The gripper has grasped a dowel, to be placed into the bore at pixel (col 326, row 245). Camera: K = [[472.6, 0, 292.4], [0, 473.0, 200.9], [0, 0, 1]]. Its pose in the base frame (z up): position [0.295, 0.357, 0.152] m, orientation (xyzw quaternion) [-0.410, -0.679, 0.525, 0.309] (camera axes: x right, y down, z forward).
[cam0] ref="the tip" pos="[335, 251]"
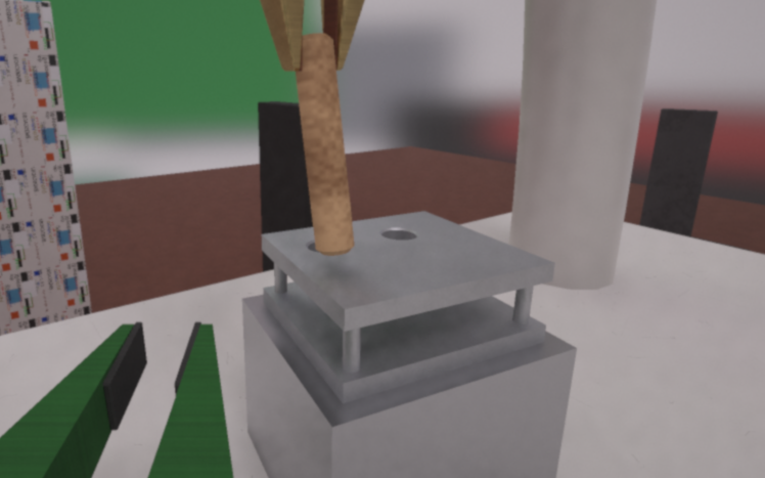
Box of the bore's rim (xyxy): [307, 239, 344, 252]
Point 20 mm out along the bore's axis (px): [326, 191]
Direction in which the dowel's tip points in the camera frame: [0.12, 0.98, 0.13]
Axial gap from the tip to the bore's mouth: 4.6 mm
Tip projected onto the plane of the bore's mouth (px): [335, 265]

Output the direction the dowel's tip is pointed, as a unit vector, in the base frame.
[0.06, 0.15, -0.99]

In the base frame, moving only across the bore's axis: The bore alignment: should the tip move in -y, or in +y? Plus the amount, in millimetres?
-y, 10.2 mm

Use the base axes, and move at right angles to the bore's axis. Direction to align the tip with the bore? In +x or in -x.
-x

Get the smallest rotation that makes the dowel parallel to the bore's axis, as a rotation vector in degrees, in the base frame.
[-9, 3, 0]

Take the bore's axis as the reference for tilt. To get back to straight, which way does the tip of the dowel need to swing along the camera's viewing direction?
Away from the camera

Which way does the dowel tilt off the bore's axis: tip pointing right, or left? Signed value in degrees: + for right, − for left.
+6.8

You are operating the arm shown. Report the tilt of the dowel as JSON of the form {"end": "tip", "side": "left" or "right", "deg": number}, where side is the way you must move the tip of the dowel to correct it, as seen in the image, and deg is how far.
{"end": "tip", "side": "left", "deg": 6.8}

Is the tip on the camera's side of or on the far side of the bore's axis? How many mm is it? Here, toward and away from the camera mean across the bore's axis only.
Camera's side, 18.1 mm
